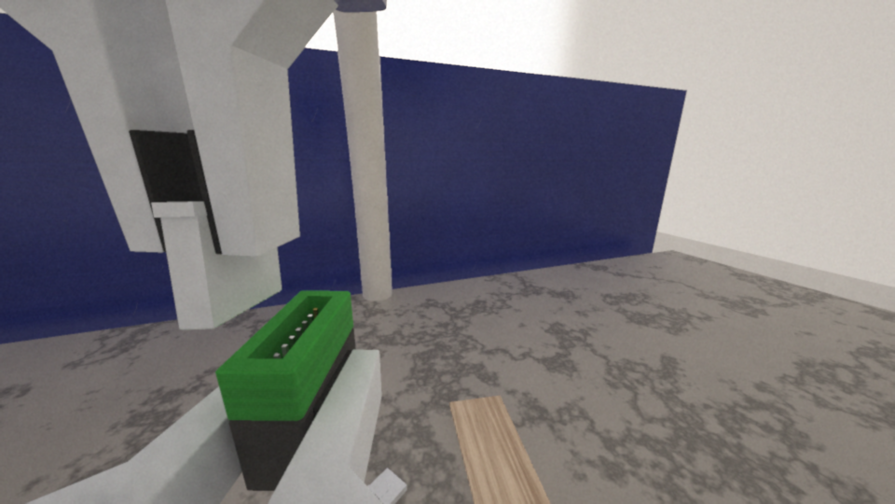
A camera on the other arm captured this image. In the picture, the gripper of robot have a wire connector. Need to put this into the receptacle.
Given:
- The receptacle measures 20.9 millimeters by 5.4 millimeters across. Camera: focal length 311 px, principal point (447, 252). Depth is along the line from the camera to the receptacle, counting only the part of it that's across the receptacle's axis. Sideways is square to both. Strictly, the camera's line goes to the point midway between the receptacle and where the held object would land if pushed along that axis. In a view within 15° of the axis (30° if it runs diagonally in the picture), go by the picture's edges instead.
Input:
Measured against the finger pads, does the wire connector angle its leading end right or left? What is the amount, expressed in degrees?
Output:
right, 3°
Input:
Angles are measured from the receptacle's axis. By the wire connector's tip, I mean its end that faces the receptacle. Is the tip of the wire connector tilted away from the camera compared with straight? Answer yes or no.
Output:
no
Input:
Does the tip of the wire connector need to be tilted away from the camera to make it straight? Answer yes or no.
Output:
yes
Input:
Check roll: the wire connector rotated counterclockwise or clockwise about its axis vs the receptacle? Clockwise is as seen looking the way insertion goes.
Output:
counterclockwise
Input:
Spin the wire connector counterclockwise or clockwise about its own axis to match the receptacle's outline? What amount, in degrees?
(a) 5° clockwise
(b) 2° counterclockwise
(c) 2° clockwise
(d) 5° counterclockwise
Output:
c
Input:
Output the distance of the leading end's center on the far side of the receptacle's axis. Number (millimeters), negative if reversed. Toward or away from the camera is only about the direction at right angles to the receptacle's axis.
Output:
7
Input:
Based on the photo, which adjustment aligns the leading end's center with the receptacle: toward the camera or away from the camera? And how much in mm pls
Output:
toward, 7 mm
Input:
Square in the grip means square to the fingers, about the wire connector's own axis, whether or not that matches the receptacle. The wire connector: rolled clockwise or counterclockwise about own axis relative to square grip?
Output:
counterclockwise
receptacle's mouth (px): (297, 321)
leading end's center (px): (240, 307)
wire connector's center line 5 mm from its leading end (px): (236, 280)
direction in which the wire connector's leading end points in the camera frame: [0.02, 0.99, 0.16]
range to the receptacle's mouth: 6.3 cm
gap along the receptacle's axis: 2 mm
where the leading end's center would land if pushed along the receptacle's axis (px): (242, 318)
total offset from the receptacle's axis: 11 mm
